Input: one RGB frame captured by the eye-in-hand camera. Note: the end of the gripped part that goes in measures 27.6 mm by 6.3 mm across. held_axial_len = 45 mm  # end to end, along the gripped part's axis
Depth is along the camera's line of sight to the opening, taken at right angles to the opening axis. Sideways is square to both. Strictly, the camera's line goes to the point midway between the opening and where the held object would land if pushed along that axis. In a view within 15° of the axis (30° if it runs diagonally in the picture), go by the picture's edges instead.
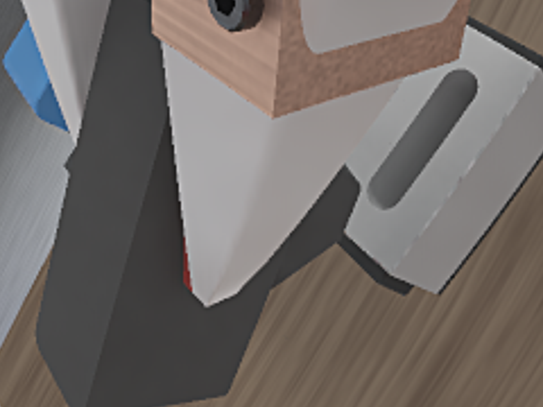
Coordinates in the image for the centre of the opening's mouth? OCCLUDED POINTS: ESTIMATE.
[422, 138]
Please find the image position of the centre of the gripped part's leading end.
[346, 211]
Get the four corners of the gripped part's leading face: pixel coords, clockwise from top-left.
[353, 178], [363, 185], [339, 244], [330, 235]
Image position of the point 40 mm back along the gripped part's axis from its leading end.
[130, 216]
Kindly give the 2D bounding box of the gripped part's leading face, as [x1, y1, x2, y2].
[330, 178, 363, 244]
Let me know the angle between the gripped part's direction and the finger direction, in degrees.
73°
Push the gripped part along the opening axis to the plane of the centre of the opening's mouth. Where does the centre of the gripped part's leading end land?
[367, 222]
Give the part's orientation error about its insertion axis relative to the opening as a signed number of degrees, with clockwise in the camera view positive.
-2°
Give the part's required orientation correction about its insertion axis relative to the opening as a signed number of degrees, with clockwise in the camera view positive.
2°
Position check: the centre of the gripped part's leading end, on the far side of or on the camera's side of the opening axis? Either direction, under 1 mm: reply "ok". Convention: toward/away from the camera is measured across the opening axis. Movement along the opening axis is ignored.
ok
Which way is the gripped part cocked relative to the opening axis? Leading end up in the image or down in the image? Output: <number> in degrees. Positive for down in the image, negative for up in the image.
-21
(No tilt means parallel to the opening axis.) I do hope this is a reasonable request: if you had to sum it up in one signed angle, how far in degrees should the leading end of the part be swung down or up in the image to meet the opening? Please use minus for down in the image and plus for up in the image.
-21°
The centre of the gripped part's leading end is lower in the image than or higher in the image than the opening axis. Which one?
Lower
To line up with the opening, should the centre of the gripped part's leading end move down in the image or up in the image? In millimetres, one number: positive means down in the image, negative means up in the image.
-17.2
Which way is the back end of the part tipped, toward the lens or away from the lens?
Away from the lens
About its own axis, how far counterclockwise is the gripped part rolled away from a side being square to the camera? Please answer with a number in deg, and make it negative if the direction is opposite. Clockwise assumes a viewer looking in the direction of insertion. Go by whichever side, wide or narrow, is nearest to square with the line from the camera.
-32
